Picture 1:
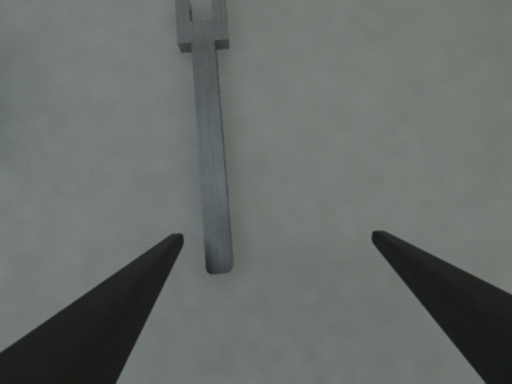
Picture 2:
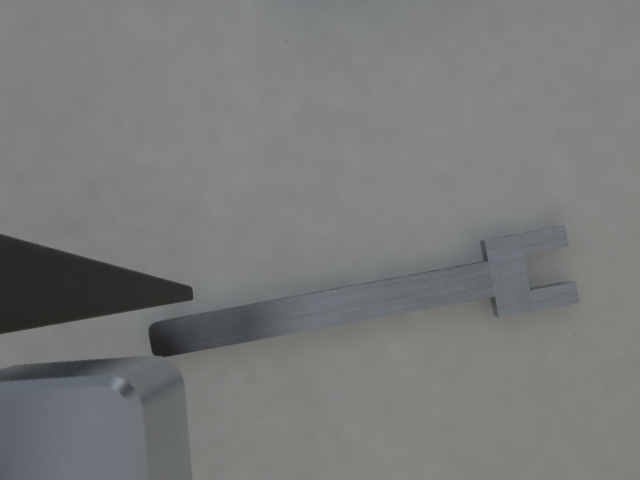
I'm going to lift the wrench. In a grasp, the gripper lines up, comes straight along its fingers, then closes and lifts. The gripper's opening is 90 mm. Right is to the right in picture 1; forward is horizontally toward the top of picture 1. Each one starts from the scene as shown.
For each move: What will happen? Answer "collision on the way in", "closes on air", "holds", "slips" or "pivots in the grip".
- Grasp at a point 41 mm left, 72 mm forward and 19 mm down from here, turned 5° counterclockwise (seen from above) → holds
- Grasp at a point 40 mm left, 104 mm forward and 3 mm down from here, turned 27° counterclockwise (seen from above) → closes on air
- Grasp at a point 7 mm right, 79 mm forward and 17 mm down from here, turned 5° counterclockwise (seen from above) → collision on the way in
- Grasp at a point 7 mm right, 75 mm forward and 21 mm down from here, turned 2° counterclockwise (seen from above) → collision on the way in
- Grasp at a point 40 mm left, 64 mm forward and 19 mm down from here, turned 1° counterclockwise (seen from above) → holds
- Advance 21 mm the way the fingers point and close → pivots in the grip
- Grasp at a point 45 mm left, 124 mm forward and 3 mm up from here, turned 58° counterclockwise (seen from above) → closes on air
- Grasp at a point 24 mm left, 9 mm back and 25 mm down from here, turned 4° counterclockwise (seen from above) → collision on the way in
